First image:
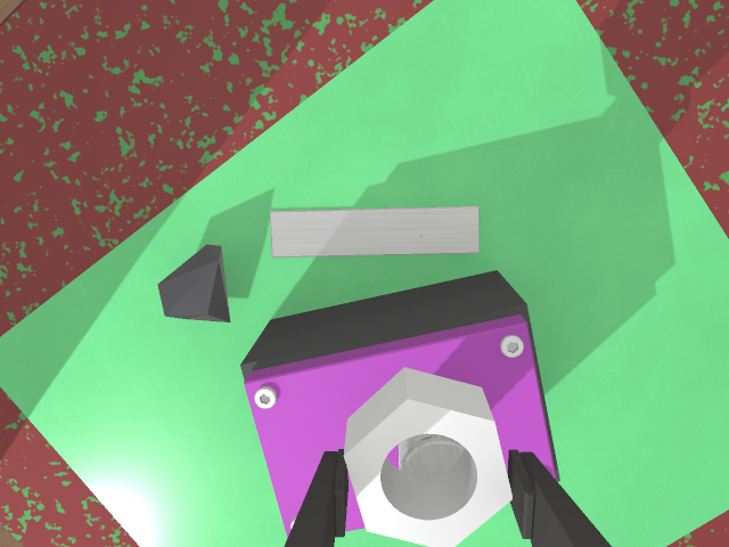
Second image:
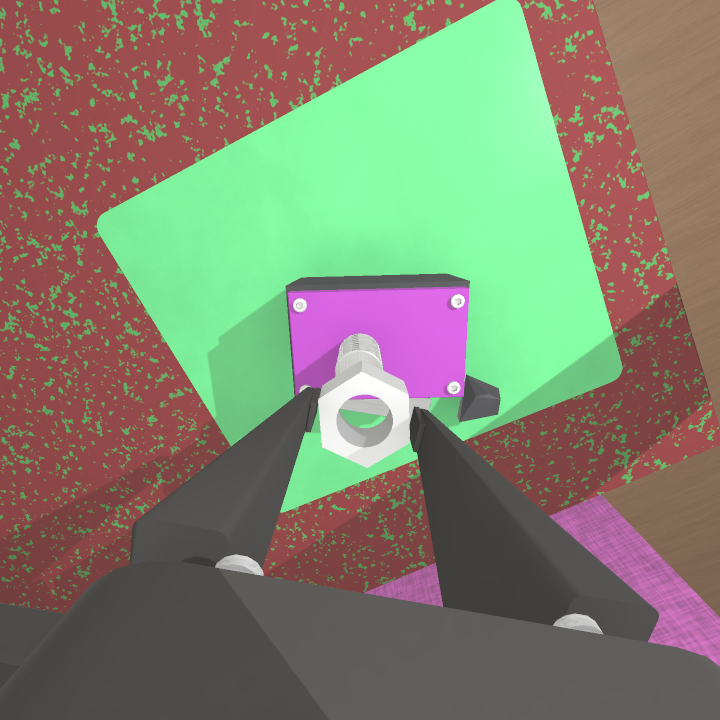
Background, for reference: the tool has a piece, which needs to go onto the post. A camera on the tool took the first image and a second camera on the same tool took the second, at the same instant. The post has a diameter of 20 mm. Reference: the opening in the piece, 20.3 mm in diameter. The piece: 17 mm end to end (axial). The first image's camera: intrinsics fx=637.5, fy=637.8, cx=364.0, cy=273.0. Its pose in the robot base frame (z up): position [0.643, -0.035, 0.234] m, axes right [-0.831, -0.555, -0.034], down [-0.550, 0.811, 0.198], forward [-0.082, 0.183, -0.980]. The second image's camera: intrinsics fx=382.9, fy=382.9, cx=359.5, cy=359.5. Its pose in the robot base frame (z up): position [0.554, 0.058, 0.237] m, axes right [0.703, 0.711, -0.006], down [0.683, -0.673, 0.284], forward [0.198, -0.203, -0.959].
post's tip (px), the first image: [440, 478]
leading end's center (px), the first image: [423, 437]
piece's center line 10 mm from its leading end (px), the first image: [426, 460]
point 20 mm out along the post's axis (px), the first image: [448, 527]
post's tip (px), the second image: [359, 373]
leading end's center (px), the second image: [364, 404]
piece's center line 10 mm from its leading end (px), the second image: [364, 414]
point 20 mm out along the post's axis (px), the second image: [359, 391]
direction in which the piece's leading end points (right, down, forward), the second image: [0.01, -0.24, 0.97]
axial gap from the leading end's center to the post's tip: 2 mm
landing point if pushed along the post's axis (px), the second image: [364, 402]
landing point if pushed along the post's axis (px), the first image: [422, 433]
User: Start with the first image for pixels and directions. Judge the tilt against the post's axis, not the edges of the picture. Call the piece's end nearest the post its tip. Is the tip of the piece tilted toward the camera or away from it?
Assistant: toward
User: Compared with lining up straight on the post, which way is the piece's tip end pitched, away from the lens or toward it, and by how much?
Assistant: Toward the lens, 3°
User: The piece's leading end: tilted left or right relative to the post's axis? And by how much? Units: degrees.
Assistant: 0°
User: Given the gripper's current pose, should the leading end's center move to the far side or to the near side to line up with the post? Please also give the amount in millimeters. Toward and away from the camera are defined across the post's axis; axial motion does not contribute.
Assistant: 12 mm to the far side
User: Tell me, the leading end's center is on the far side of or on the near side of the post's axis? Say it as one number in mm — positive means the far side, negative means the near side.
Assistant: -12
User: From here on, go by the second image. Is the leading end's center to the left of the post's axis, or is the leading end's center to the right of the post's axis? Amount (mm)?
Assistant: 2 mm right
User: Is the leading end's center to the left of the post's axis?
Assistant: no
